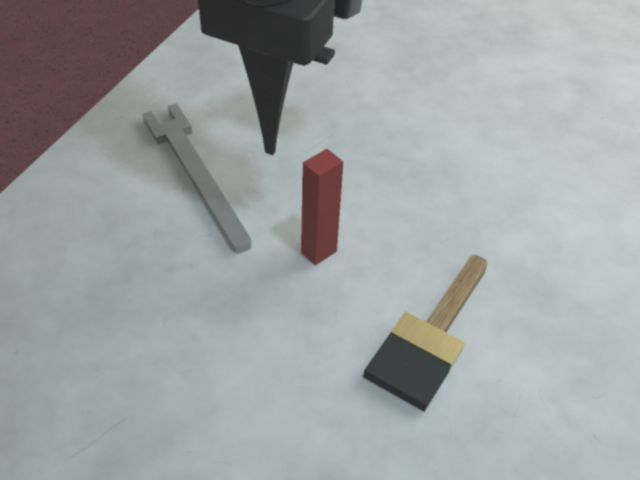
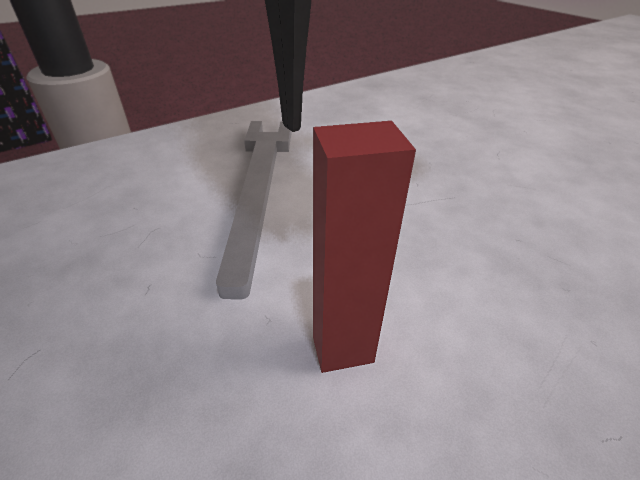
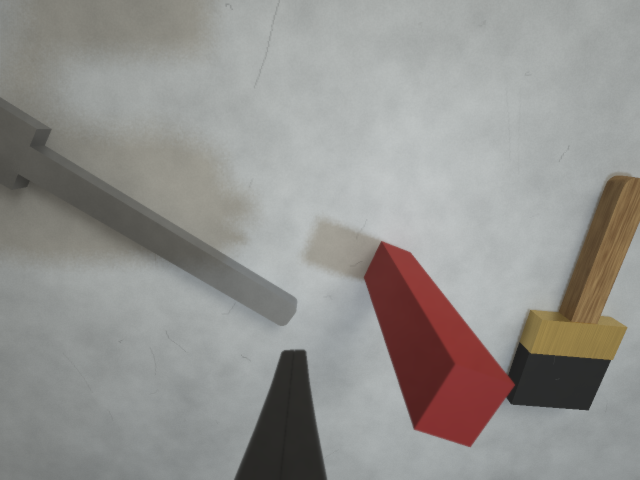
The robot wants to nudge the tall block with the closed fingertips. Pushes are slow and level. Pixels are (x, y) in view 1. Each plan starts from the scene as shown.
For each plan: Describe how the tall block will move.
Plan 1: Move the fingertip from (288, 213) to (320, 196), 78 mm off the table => It starts to tip over.
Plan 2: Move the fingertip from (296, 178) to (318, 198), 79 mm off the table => It starts to tip over.
